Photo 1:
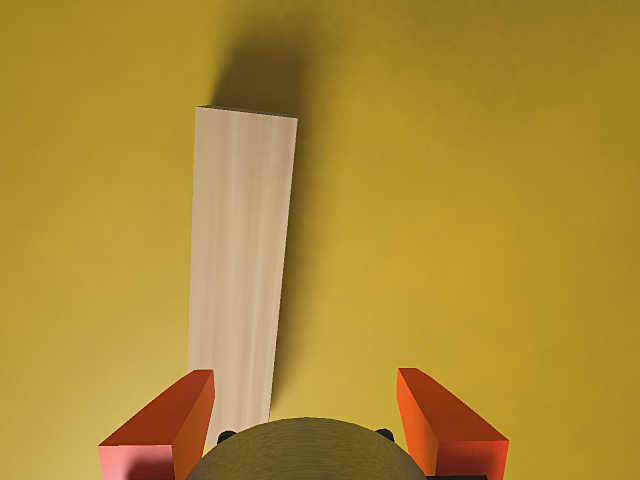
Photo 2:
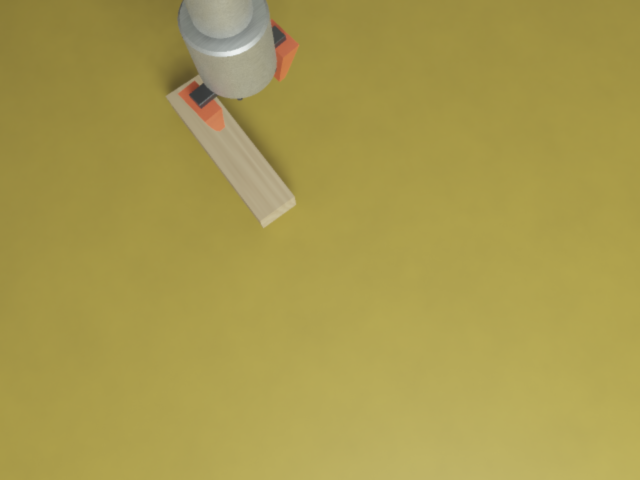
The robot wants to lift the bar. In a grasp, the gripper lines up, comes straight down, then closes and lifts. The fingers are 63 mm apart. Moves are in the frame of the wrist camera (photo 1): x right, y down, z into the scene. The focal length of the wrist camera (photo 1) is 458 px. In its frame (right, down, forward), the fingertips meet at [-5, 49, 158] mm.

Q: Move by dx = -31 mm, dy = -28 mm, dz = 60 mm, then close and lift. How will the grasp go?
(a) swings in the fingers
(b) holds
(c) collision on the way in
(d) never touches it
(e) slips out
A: b
